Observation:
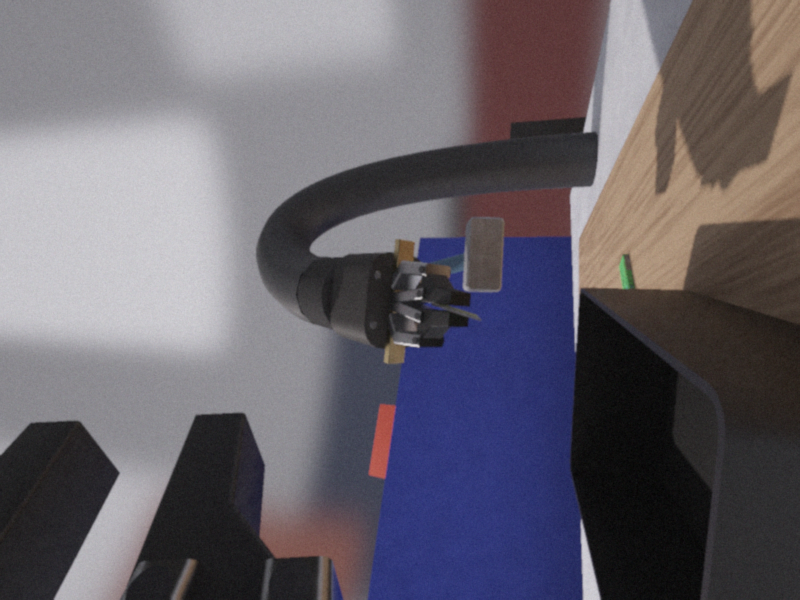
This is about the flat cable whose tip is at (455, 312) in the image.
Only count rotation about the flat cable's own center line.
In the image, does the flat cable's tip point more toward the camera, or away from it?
Toward
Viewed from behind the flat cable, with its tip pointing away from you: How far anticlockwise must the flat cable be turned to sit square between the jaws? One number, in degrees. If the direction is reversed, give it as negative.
-13
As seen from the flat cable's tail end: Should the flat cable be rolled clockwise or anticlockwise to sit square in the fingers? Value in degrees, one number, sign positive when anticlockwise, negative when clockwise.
-13
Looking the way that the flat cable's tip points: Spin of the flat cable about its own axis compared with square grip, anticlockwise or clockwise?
Anticlockwise
